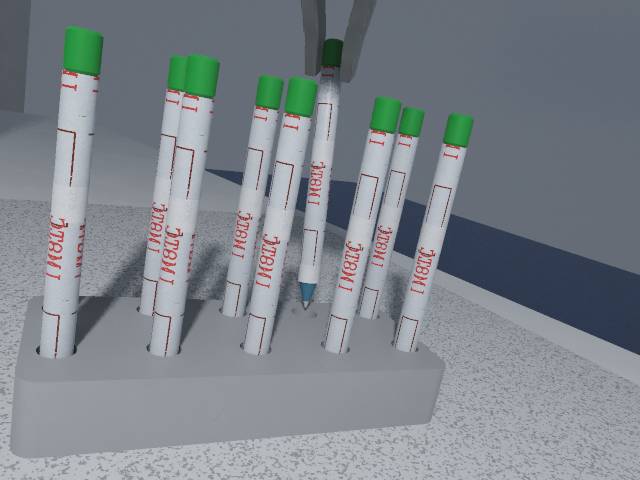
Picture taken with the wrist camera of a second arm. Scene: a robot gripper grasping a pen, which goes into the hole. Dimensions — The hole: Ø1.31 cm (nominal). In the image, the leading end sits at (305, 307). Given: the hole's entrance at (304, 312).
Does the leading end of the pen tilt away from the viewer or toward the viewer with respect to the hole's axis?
Toward

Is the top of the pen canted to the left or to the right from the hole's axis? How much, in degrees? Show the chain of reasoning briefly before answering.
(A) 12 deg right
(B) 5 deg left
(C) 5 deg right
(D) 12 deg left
Leading end at (305, 307)
50 mm back along its center line: (316, 208)
If it were straight, that would be at (324, 210)
The difference has a component of 8.7 px to the left
At about 2.05 px/mm, that's 8.7 / 2.05 = 4.2 mm
Its top leans asin(4.2 / 50) = 5° that way, so its leading end points to the right
Final answer: B
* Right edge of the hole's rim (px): (317, 315)
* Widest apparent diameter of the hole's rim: 26 px
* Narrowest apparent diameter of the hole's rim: 9 px
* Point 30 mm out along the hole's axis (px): (315, 255)
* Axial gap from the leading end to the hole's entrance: 2.0 mm
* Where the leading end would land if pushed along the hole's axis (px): (304, 310)
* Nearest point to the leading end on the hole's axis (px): (304, 309)
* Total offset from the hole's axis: 2.8 mm
